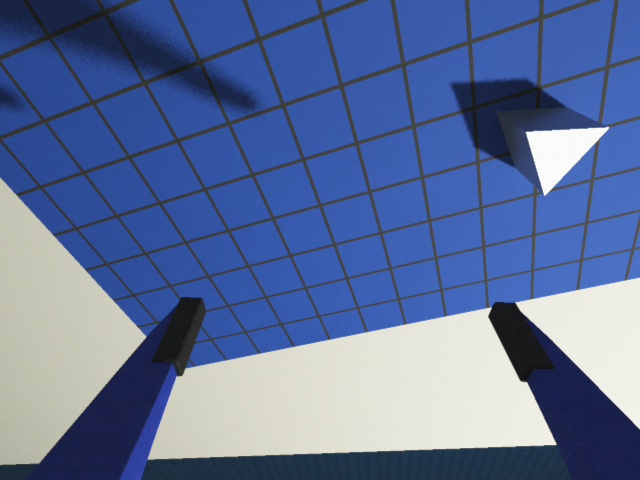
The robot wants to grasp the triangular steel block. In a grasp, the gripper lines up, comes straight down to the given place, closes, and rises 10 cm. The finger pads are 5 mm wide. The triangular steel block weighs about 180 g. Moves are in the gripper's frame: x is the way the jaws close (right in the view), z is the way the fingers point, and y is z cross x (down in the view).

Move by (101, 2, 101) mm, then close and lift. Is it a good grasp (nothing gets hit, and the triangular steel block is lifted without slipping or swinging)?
No

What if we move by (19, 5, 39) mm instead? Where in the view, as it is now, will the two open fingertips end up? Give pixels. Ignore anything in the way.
(272, 251) and (496, 254)

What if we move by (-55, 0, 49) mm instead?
(118, 227) and (334, 230)
